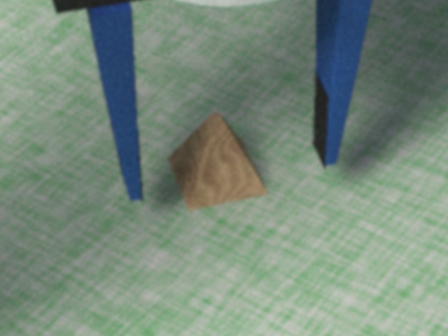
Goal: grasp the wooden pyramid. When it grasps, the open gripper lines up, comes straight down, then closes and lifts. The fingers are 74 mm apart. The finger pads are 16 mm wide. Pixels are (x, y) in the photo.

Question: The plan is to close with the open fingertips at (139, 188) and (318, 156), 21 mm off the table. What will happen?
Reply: The fingers miss it, and close on air.
